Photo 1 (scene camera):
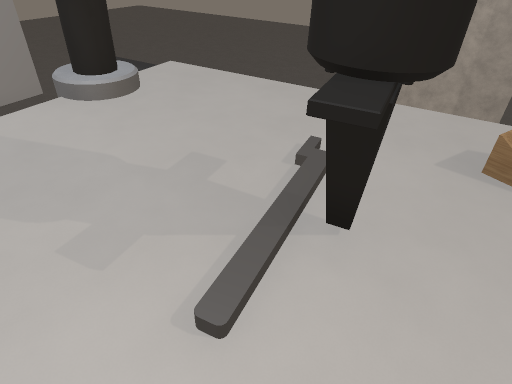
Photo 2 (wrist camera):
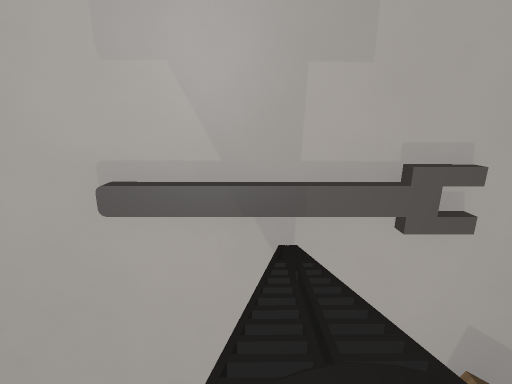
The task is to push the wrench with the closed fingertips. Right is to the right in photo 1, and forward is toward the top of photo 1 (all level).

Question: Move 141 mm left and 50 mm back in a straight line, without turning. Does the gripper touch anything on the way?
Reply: Yes
